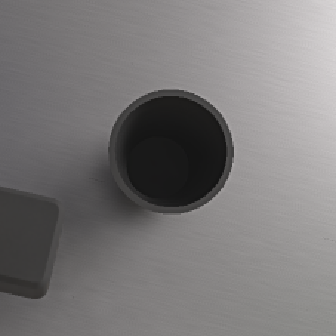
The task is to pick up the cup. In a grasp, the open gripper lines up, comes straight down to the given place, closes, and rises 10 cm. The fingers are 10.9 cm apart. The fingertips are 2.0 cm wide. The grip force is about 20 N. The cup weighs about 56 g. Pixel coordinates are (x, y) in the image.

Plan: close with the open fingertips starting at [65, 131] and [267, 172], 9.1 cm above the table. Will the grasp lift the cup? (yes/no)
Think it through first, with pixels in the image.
Way in: clear.
The fingers overlap it by 0.6 cm from their tips.
Width at the pads: 6.4 cm
Once gripped, the pads press on it head-on.
Weight: about 56 g
Center of mass: [163, 160], 0.3 cm horizontally from the middle of where it's gripped
The pads can hold that.
Answer: yes
